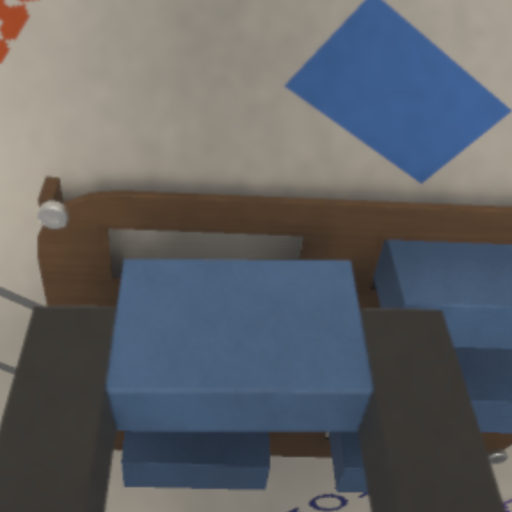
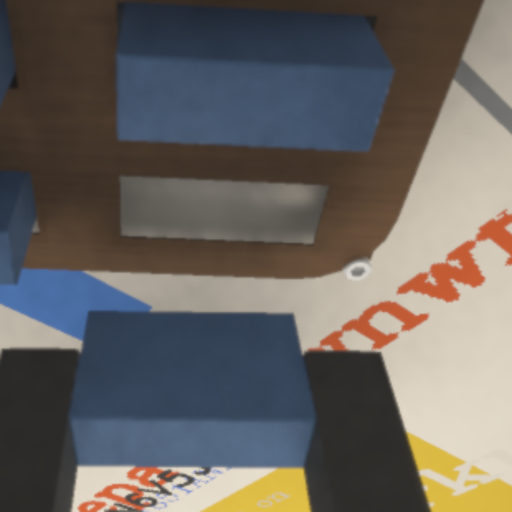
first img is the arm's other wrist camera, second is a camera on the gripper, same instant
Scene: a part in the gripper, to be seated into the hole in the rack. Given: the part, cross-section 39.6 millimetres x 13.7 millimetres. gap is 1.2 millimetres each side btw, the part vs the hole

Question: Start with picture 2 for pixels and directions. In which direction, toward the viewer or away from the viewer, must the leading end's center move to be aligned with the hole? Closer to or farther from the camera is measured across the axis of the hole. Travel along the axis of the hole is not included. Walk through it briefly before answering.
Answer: Picture 2: leading end at (190, 335), hole at (221, 215)
Picture 1: leading end at (236, 282), hole at (205, 261)
Let g be the gap along the axis, d the offset away from picture 2's camera, and s the offset to the right in picture 2
s ≈ -7.5 mm
In picture 2 it looks 23.4 mm out along the axis: 0.63 g + 0.78 d + 0.04 s = 23.4
In picture 1 it looks 3.6 mm out along the axis: 0.71 g - 0.7 d + 0.07 s = 3.6
Solving: g = 19.9 mm, d = 14.3 mm
Final answer: toward
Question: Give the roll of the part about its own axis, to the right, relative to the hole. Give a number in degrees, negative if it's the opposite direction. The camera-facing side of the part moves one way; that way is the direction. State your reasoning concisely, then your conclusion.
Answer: Across its leading end, its midline runs from (91, 334) to (289, 336)
Matched to the hole, that would run from (91, 331) to (288, 339)
So it's rolled about 2° to the left
Final answer: -2
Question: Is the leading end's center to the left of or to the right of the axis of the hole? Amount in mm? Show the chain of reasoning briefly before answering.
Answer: Leading end at (190, 335), hole at (221, 215)
Gap along the axis ≈ 19.9 mm
Pushed straight in, it lands at (189, 266)
Its miss has a component of 34.5 px to the left
Scale that way ≈ 4.64 px/mm
Offset = 34.5 / 4.64 = 7.4 mm
Final answer: left, 7.4 mm
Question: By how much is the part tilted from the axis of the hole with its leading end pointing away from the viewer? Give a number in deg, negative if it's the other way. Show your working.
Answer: If it were straight, the part would be seen about 50° from end-on
It's seen about 45° from end-on
Its tail end leans 50 - 45 = 5° toward the viewer, so its leading end points away from the viewer
Final answer: 5
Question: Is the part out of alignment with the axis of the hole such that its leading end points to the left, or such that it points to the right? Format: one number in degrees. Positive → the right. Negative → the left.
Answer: 0
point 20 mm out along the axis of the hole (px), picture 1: (202, 333)
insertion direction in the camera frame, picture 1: [0.00, -0.66, 0.75]
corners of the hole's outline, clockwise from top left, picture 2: (119, 178), (331, 188), (314, 248), (120, 240)
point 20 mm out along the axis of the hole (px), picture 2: (227, 283)
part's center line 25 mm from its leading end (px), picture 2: (191, 442)
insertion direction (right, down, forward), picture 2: [0.00, -0.69, 0.72]
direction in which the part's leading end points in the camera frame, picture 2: [0.00, -0.62, 0.78]
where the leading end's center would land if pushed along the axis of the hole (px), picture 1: (235, 211)
